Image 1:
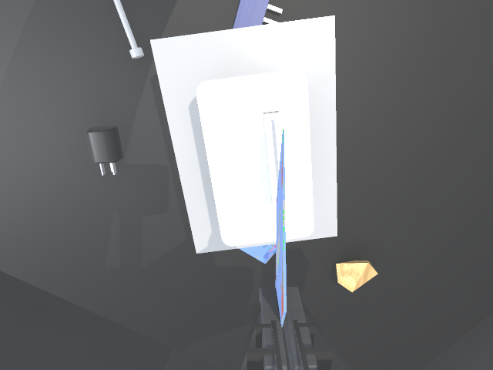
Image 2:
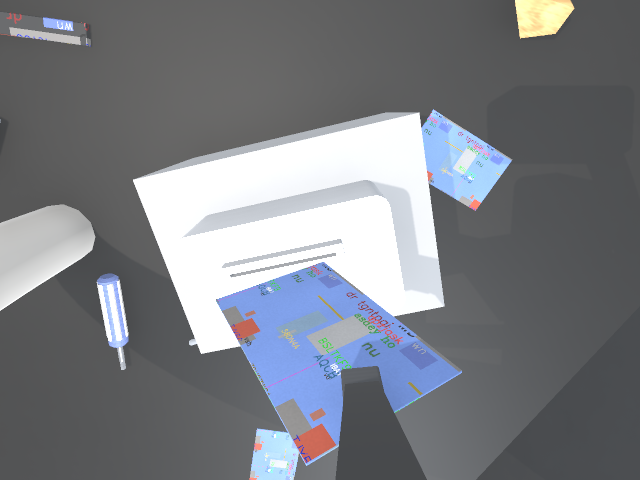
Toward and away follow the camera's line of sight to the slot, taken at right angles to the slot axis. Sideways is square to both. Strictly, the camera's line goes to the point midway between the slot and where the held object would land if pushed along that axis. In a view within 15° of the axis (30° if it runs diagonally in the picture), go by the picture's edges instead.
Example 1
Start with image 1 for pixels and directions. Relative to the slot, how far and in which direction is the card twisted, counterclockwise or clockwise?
It's twisted 6° clockwise.
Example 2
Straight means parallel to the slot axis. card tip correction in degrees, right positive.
-18
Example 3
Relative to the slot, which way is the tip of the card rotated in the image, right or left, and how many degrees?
Right, 18 degrees
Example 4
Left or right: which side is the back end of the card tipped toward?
Left
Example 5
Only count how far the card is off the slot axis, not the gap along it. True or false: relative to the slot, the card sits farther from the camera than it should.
False
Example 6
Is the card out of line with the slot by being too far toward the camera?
Yes
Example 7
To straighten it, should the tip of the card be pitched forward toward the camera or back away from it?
The tip should be pitched back away from the camera.
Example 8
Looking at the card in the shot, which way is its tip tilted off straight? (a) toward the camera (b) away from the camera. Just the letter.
a
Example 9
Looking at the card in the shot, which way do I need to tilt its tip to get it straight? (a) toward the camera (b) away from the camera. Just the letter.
b
